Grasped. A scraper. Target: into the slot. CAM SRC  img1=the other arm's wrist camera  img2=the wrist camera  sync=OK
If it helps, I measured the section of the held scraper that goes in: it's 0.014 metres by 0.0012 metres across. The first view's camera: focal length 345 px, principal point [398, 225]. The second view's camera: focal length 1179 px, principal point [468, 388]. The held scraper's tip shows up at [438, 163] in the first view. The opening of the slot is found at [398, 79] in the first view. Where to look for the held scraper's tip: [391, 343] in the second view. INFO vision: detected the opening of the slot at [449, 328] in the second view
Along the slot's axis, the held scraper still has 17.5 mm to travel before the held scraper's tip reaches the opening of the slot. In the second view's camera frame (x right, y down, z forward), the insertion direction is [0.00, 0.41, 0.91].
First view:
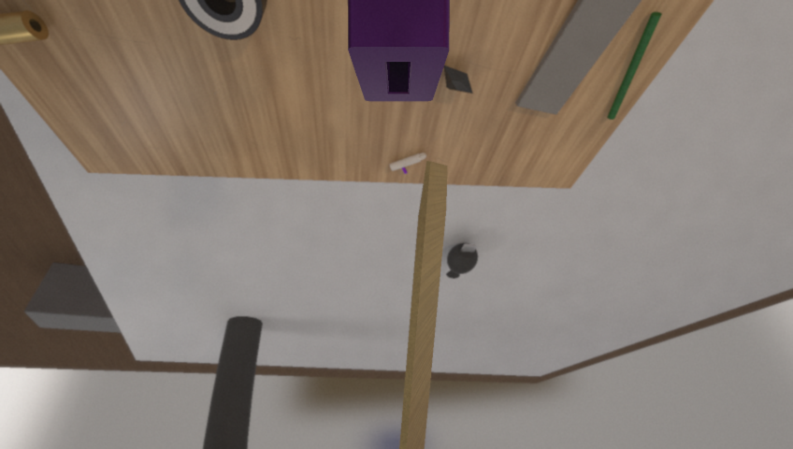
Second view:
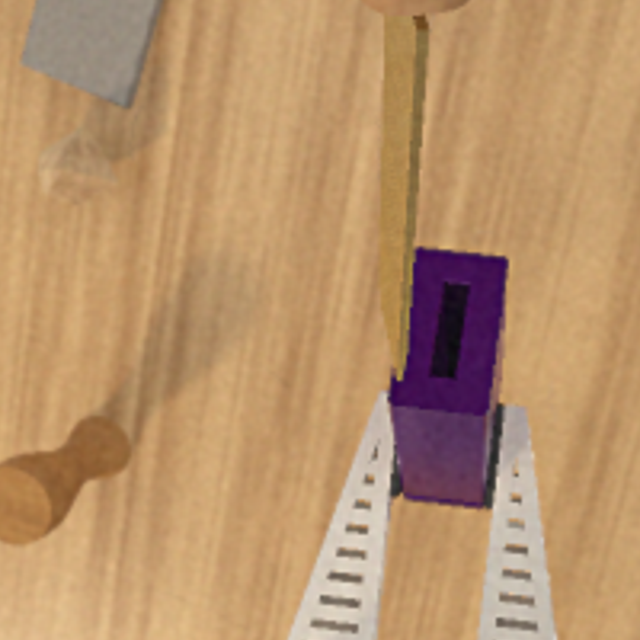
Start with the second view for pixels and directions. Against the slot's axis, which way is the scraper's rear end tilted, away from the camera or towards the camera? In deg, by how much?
3° away
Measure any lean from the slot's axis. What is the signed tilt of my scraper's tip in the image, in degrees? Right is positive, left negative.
-5°
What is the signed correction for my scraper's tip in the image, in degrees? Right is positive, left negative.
5°
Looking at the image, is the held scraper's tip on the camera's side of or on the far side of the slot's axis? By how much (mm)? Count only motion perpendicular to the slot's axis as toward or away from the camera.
10.7 mm to the camera's side
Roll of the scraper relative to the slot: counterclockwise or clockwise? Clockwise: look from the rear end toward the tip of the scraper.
counterclockwise
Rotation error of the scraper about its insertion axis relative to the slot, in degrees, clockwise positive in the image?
-20
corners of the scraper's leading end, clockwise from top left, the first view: [426, 161], [430, 161], [447, 165], [444, 165]
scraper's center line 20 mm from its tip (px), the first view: [427, 282]
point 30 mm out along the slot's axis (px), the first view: [398, 233]
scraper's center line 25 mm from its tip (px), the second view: [395, 242]
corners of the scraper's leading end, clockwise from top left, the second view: [381, 308], [385, 308], [401, 379], [397, 380]
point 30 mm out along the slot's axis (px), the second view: [446, 227]
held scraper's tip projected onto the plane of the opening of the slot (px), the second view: [397, 394]
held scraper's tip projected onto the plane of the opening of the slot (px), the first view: [439, 52]
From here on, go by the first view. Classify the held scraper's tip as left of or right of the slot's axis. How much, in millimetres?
7.0 mm right
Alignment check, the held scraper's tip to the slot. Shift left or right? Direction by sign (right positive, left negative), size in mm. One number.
-7.0
